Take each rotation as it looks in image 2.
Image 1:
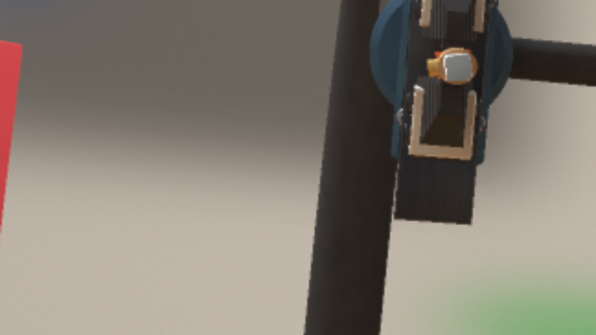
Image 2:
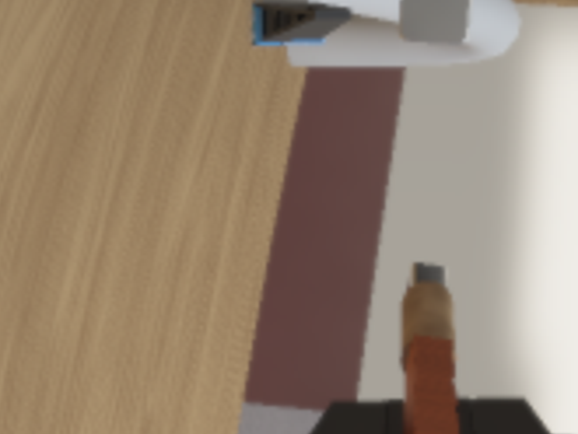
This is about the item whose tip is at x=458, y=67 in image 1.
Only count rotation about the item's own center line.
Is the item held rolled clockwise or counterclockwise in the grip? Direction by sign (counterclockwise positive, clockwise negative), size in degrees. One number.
-12
